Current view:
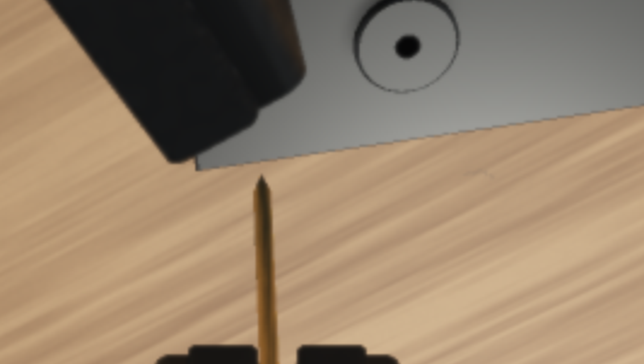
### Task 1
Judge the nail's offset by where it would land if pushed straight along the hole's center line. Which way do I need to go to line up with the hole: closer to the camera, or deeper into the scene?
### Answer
Closer to the camera.

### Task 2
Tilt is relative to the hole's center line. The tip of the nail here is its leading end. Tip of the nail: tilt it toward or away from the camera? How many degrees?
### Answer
Away, 6°

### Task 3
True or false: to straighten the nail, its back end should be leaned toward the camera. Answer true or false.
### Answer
true

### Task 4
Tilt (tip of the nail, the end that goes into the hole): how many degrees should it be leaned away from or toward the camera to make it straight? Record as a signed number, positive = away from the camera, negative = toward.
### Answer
6°

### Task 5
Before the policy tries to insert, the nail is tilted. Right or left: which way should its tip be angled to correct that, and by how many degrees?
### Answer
Left, 6 degrees

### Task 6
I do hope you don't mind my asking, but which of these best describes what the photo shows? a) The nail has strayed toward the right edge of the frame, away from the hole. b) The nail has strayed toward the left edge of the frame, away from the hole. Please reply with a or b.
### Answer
b
